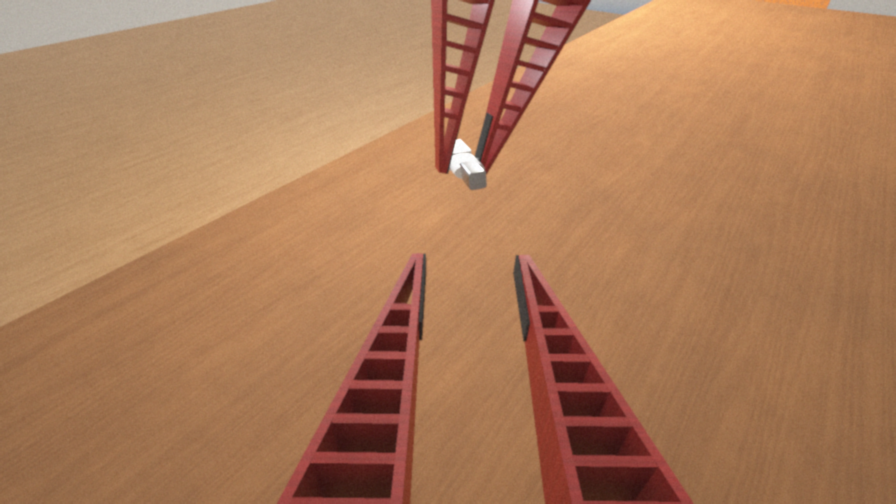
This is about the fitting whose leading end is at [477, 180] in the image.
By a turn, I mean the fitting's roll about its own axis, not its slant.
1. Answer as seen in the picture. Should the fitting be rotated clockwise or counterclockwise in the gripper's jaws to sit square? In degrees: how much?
20° clockwise
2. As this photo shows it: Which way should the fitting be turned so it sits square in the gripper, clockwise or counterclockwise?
clockwise
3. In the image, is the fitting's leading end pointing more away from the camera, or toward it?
toward
